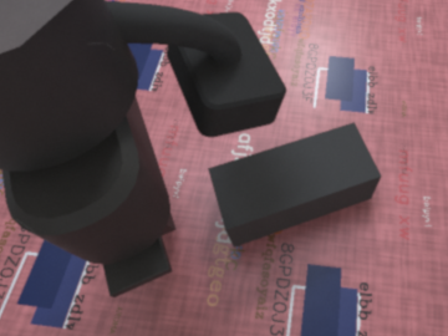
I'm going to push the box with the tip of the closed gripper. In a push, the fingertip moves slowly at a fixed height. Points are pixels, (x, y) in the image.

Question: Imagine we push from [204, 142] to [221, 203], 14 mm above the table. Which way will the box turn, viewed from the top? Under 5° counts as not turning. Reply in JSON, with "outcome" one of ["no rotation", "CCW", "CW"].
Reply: {"outcome": "CCW"}
